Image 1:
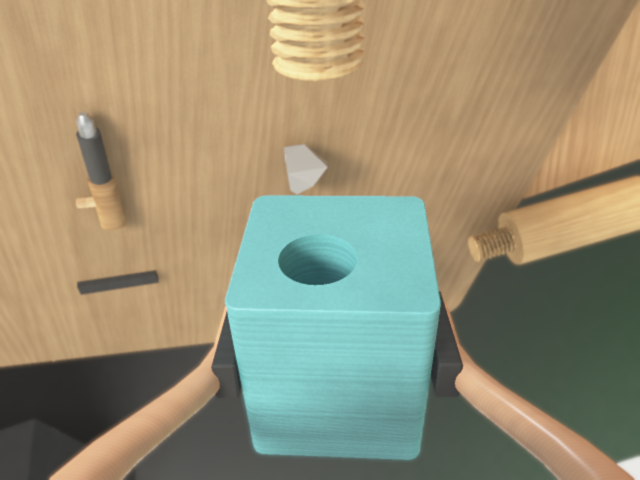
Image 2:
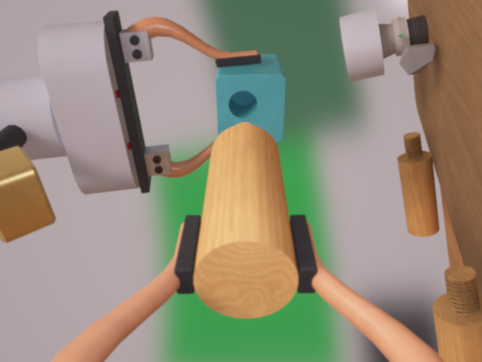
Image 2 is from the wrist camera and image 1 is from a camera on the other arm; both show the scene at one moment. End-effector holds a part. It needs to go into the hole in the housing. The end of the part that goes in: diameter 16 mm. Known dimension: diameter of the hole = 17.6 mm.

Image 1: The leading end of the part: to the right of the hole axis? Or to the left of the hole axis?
right

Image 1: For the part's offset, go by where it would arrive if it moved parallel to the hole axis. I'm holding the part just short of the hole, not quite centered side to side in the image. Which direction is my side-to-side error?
Rightward.
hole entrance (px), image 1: [317, 258]
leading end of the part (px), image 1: [318, 65]
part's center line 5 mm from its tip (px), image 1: [317, 35]
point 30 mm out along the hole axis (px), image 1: [311, 134]
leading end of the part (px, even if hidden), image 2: [244, 135]
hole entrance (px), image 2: [243, 104]
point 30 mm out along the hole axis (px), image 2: [242, 123]
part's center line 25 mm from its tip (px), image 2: [245, 157]
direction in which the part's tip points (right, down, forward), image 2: [0.01, -0.51, 0.86]
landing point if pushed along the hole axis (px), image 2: [244, 107]
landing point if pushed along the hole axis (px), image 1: [325, 255]
